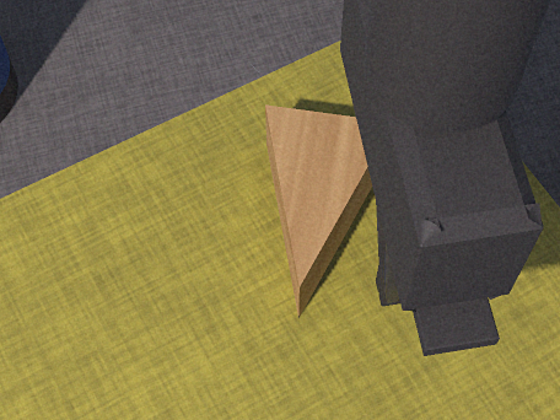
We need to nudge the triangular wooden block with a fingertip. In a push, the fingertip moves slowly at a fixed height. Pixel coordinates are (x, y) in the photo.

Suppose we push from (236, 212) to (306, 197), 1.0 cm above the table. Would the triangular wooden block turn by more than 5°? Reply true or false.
false
